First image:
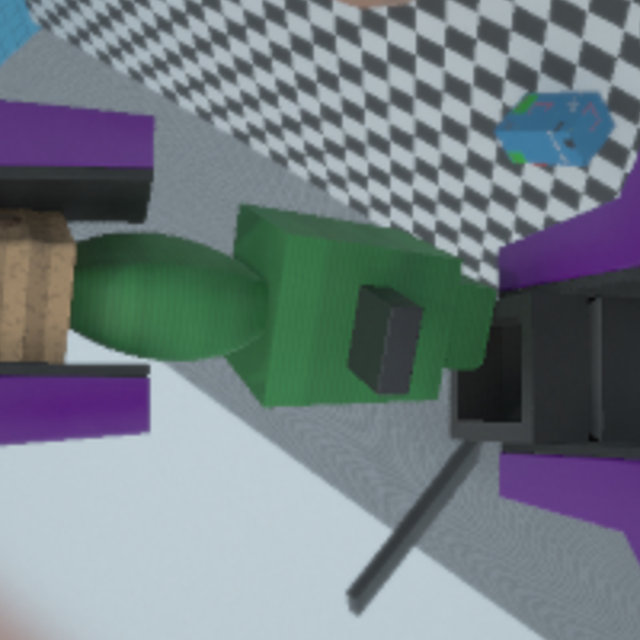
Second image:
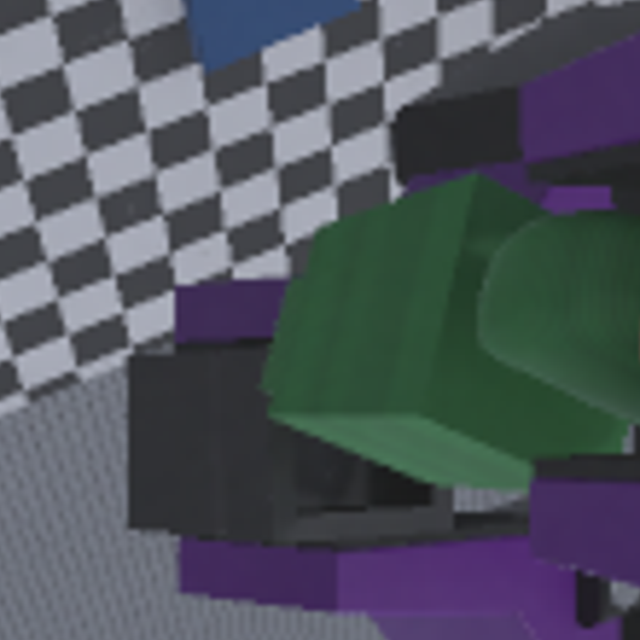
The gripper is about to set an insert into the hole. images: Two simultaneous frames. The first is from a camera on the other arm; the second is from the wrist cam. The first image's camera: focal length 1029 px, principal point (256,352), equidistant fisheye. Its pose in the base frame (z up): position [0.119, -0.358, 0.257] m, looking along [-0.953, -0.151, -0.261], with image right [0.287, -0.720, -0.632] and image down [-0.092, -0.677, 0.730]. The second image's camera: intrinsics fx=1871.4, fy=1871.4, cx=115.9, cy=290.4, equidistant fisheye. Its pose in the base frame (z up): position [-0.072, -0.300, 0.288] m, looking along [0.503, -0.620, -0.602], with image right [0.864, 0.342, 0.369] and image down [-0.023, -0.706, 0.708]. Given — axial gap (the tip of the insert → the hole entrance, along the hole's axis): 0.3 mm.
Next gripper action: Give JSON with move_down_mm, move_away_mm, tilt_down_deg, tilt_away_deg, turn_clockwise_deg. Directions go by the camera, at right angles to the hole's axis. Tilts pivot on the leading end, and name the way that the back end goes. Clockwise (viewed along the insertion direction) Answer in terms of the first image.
{"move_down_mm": 6.2, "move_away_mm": -4.5, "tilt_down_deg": 2, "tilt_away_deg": 0, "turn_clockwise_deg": -20}
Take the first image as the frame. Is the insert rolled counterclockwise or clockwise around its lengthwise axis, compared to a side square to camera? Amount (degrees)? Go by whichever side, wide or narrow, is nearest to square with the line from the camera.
clockwise, 13 degrees
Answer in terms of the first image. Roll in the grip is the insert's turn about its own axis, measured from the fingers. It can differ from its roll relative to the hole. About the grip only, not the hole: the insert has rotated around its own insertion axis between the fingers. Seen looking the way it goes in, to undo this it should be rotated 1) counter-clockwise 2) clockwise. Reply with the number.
1
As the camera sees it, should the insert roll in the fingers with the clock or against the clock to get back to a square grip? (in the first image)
against the clock
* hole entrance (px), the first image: (487,370)
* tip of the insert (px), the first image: (467,314)
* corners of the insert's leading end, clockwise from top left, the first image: (452,267), (496,290), (482,364), (440,335)
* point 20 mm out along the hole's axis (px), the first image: (316,368)
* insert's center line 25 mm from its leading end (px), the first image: (255,298)
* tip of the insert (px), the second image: (327,361)
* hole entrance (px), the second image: (365,442)
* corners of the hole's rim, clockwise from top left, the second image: (293,374), (431,373), (433,506), (295,515)
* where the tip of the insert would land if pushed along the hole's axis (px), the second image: (325,362)
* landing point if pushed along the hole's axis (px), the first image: (469,314)
